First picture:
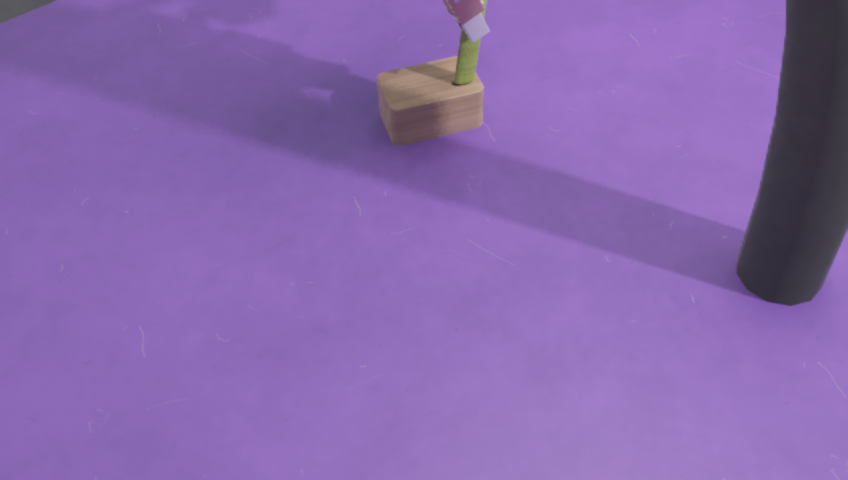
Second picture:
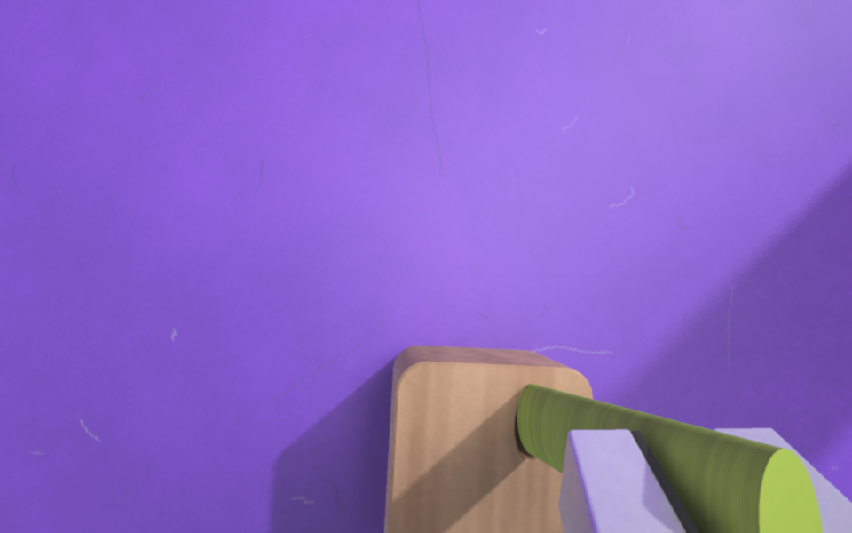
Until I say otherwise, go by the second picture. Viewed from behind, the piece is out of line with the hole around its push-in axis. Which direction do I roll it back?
Clockwise
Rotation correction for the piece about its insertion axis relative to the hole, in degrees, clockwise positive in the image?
+3
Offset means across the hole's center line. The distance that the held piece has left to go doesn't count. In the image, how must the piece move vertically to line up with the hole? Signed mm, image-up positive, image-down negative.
-2 mm
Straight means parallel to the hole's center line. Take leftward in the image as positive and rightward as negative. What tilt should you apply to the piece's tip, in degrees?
-5°
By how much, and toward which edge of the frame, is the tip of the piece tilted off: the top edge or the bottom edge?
5° toward the bottom edge
